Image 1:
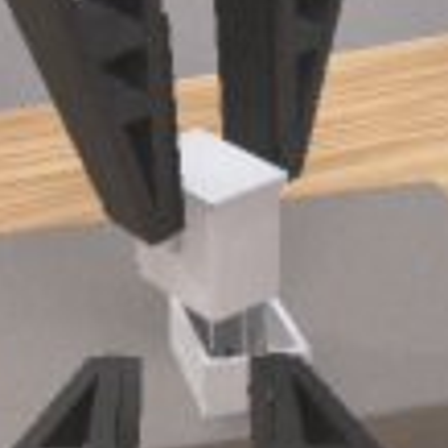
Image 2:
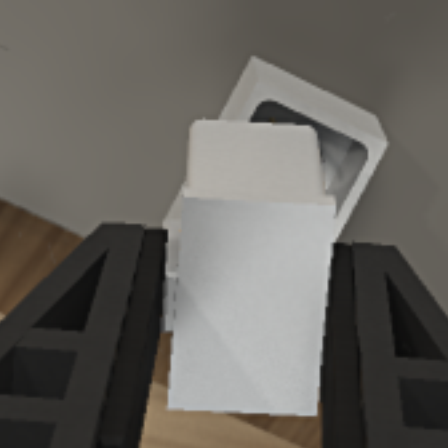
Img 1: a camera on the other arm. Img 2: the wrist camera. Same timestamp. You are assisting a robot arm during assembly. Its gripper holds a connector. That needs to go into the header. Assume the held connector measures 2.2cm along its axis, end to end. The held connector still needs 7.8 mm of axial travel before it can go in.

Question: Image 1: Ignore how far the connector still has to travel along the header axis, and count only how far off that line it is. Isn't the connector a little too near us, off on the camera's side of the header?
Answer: Yes
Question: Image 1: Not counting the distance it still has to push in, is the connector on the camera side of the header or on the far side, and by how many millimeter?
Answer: On the camera side, 1 mm.
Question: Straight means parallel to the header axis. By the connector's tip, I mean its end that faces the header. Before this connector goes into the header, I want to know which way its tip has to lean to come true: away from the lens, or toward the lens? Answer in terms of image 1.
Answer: Toward the lens
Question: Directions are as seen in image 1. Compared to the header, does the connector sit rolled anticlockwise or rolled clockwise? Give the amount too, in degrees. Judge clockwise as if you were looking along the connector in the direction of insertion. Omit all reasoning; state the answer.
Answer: Anticlockwise, 24°
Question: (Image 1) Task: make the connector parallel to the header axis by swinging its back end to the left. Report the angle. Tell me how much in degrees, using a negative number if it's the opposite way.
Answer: 0
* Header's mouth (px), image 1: [237, 322]
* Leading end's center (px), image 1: [208, 283]
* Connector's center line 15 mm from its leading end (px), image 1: [206, 201]
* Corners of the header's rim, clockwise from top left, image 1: [178, 298], [261, 287], [300, 347], [209, 360]
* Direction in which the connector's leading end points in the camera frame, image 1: [0.04, 0.86, 0.51]
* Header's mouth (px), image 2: [276, 200]
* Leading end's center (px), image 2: [247, 208]
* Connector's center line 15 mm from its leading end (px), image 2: [249, 274]
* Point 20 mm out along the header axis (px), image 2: [292, 277]
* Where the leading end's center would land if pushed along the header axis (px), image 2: [242, 181]
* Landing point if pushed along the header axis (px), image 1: [209, 325]
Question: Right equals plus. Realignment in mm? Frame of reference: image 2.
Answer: 4 mm
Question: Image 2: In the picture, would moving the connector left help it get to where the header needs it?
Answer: No
